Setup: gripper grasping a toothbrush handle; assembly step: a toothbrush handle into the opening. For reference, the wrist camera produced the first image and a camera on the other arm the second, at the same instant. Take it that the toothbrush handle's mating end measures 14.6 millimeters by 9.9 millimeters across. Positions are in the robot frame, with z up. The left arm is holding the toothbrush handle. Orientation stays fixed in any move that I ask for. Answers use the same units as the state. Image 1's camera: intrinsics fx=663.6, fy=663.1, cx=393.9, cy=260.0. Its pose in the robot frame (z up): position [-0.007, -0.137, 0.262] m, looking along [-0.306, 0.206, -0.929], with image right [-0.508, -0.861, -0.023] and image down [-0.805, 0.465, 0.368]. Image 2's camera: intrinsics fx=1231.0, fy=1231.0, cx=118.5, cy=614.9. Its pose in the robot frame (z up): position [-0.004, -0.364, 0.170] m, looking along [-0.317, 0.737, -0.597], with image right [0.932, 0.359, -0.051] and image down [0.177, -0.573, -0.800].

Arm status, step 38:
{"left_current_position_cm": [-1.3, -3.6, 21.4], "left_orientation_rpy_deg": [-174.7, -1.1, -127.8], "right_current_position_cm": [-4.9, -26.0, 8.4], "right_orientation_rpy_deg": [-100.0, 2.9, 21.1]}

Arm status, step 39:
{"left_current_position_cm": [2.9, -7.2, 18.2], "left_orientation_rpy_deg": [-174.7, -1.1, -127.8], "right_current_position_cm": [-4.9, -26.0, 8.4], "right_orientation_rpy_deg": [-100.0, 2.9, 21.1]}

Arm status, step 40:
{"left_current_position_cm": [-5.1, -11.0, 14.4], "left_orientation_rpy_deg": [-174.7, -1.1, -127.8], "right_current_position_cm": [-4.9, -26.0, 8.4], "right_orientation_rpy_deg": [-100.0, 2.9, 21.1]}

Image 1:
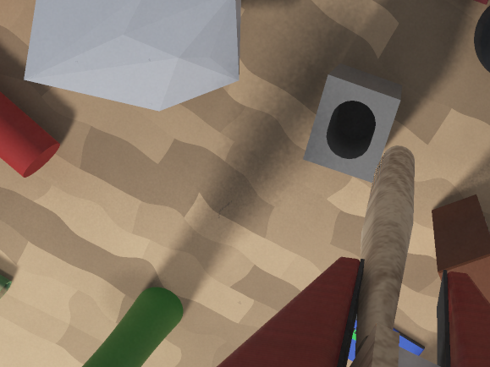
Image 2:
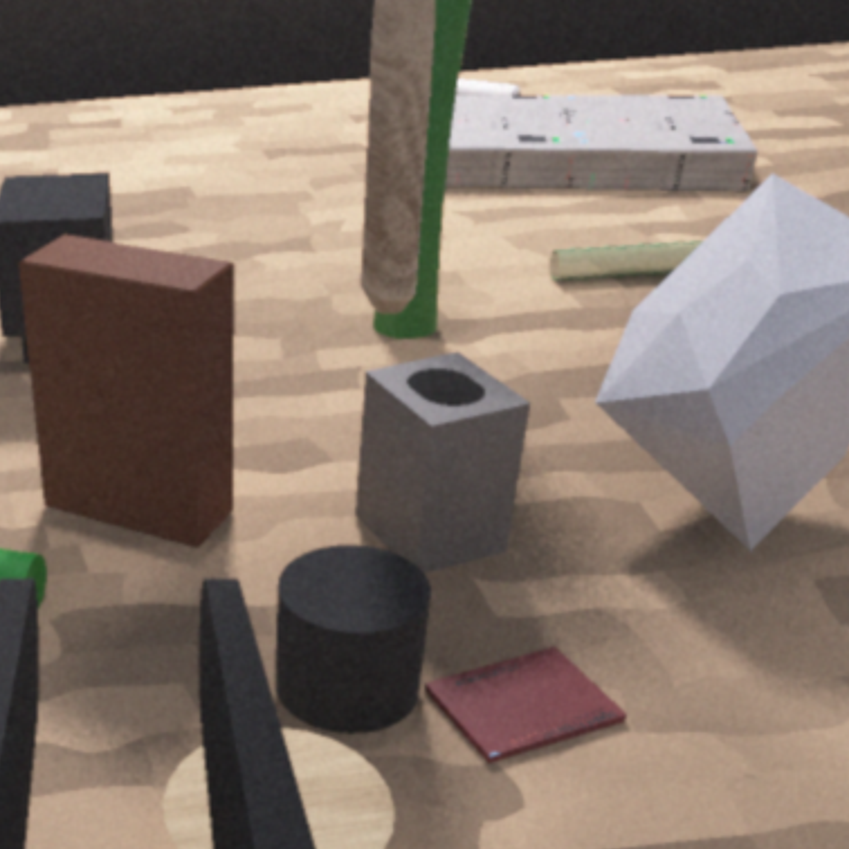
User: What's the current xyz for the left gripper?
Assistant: [-5.1, -11.0, 14.4]

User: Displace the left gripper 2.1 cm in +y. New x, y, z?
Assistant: [-5.1, -8.9, 14.4]

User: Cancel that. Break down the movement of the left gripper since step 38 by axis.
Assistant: [-3.8, -7.4, -7.0]

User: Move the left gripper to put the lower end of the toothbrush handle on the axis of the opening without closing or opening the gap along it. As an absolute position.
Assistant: [-3.8, -10.0, 14.4]
